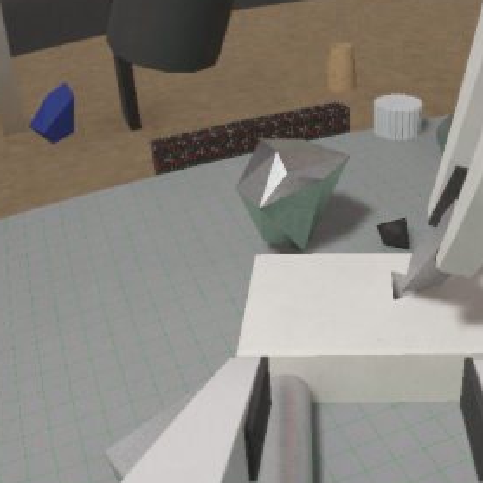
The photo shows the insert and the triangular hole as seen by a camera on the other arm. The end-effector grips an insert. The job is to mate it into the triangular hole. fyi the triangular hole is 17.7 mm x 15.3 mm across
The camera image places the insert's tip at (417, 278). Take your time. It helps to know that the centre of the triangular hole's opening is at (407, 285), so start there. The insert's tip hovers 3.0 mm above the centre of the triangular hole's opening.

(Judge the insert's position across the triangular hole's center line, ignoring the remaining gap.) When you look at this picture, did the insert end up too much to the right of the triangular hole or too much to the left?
right

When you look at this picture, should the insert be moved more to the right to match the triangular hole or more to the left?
left

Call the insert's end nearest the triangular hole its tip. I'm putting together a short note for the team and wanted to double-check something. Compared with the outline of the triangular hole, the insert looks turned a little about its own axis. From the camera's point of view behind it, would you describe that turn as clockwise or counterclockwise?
Clockwise

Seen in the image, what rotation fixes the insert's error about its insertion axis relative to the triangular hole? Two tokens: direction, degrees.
anticlockwise 13

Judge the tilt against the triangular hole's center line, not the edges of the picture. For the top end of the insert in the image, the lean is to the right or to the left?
right

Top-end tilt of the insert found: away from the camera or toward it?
The top end is tilted 32° toward the camera.

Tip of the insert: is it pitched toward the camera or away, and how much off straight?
Away, 32°
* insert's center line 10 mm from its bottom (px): (426, 267)
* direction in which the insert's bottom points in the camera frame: [-0.23, 0.28, 0.93]
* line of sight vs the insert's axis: 28°
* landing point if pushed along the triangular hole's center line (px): (416, 285)
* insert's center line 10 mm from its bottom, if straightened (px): (418, 253)
